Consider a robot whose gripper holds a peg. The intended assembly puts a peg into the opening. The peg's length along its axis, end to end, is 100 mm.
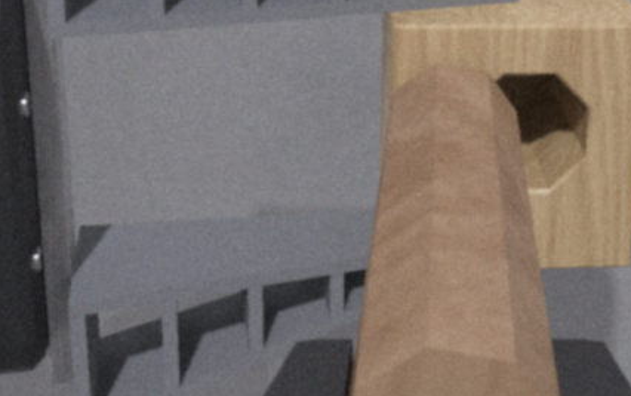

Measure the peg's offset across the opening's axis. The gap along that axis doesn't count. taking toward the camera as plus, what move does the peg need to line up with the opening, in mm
-8.8 mm
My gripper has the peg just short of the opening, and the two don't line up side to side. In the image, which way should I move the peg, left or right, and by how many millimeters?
Right, 15.2 mm
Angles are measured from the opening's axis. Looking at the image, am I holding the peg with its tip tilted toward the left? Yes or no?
No
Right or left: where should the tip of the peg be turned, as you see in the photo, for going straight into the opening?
left
